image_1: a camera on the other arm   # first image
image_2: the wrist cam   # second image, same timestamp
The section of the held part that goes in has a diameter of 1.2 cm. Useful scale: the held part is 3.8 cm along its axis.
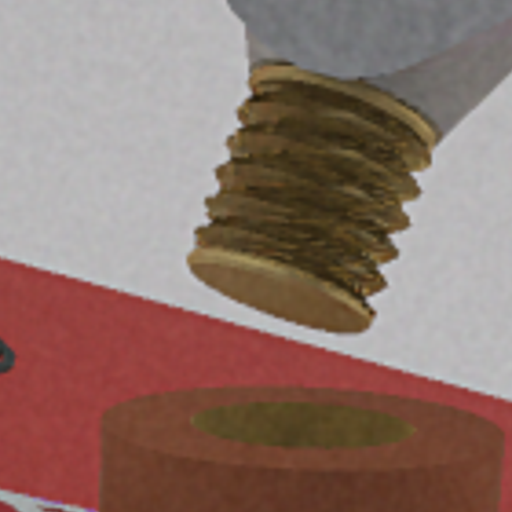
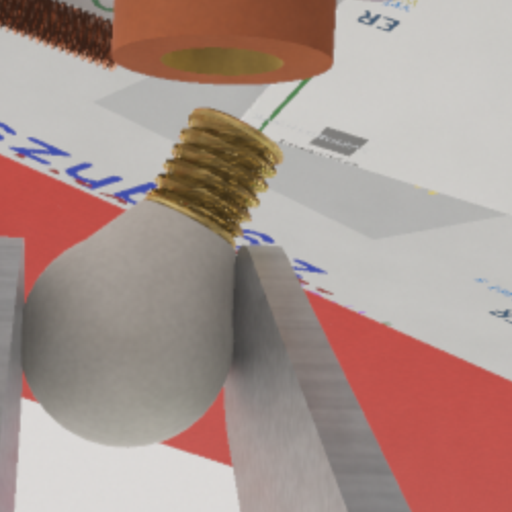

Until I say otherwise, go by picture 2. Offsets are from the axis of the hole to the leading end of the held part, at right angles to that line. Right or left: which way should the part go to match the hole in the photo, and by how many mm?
Left, 2.4 mm
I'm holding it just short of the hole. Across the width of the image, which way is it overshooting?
To the right.
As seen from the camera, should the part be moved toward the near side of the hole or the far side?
near
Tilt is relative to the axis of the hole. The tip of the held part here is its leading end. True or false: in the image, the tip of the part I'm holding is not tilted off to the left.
True
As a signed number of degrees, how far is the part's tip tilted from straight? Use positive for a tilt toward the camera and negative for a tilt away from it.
-6°
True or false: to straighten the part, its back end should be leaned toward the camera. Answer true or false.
false
